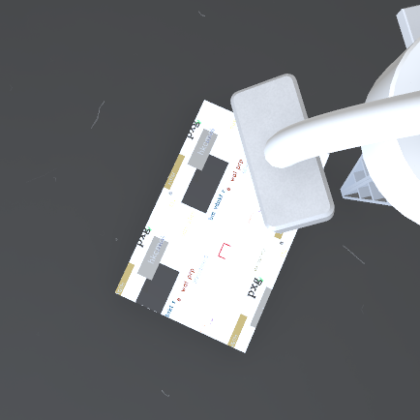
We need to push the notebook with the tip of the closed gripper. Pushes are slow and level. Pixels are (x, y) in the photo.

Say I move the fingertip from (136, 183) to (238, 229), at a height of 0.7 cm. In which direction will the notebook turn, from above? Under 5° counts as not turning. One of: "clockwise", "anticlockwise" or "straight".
straight
